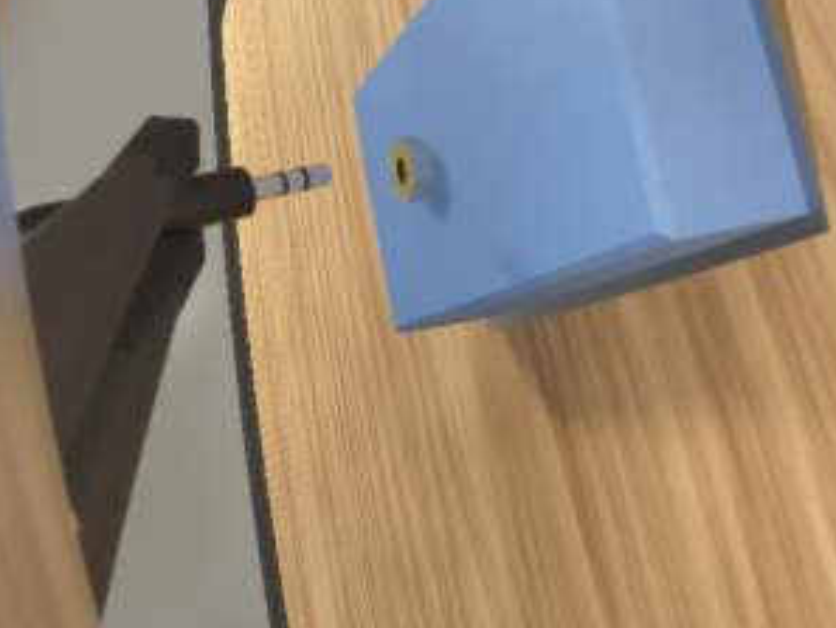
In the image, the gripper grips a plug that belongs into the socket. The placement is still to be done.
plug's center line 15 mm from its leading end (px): [237, 192]
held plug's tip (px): [327, 173]
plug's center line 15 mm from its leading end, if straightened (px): [226, 184]
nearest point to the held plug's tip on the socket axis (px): [328, 179]
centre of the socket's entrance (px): [401, 170]
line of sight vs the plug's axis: 57.6 degrees
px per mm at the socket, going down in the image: 6.7
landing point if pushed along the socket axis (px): [401, 165]
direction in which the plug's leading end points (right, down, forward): [0.74, -0.14, 0.66]

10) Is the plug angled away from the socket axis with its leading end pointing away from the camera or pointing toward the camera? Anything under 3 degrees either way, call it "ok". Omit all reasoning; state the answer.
away

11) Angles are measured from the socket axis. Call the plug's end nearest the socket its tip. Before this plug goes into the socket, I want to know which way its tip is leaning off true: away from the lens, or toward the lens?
Away from the lens
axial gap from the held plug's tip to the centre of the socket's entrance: 11.4 mm
